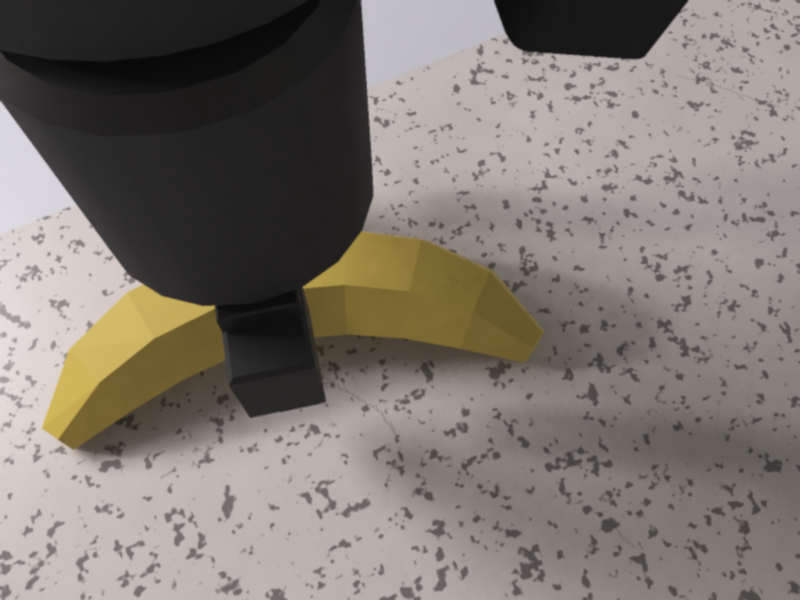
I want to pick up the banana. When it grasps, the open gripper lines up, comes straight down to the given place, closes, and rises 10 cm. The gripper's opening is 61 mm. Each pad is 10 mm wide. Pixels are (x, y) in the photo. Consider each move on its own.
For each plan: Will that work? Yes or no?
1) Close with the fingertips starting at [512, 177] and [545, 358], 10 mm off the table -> No
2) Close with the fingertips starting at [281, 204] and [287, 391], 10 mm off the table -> Yes
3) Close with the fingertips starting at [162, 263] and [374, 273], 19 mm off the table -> No
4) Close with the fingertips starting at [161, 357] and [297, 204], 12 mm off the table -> No
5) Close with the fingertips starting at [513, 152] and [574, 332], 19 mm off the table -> No
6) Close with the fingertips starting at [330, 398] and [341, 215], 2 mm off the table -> Yes
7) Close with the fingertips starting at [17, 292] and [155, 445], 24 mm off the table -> No
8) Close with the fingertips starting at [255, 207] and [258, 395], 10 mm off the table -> Yes
